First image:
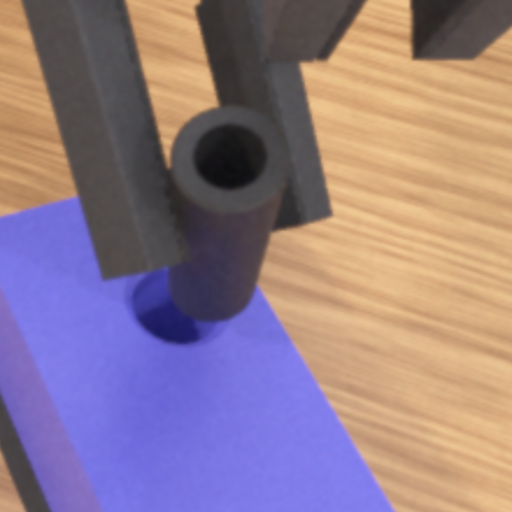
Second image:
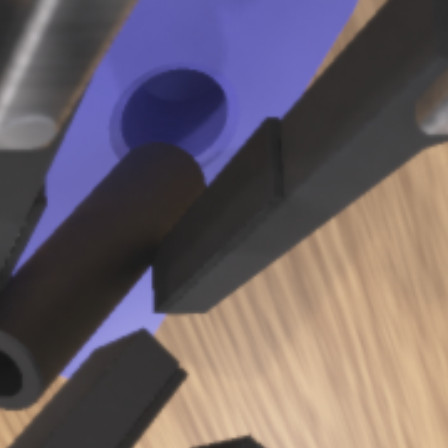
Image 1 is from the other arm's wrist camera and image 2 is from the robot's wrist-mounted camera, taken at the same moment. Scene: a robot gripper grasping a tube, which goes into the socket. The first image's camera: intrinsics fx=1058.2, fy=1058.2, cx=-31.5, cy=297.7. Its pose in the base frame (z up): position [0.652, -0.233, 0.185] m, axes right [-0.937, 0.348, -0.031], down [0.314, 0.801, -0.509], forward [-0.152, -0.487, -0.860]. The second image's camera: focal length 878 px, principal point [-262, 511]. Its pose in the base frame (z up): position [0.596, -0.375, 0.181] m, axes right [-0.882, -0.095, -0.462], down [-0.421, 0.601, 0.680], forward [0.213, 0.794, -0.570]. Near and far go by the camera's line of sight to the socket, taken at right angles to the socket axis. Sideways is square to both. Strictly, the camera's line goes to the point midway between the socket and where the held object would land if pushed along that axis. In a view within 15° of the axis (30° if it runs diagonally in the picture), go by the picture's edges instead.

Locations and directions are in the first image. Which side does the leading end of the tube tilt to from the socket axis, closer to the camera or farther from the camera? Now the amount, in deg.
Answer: 20° farther

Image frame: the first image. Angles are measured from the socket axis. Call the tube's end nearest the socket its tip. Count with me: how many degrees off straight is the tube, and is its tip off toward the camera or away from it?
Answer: 20 degrees, away from the camera.

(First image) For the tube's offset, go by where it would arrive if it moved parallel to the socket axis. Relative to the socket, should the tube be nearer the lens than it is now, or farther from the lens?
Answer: Farther

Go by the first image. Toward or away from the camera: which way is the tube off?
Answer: Toward the camera

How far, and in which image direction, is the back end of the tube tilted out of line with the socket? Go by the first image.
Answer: 5° to the left

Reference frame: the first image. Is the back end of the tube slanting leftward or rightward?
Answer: It slants leftward.
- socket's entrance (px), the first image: [178, 300]
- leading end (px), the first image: [211, 281]
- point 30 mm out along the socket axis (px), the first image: [224, 190]
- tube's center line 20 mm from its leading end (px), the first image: [217, 237]
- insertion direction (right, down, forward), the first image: [-0.06, 0.54, 0.84]
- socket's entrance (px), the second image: [172, 123]
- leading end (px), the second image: [158, 185]
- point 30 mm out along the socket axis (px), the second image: [154, 223]
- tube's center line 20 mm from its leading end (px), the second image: [94, 257]
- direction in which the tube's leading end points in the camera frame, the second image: [0.65, -0.66, 0.38]
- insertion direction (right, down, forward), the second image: [0.37, -0.72, 0.59]
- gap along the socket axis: 1.16 cm
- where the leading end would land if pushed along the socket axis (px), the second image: [165, 149]
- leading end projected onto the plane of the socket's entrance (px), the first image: [193, 318]

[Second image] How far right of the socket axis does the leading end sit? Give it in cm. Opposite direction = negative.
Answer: -0.03

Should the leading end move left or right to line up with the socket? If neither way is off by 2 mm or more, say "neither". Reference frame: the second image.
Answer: neither

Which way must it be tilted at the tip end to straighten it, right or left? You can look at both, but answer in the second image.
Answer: left

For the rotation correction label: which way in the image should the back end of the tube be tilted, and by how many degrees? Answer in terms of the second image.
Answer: Right, 20°
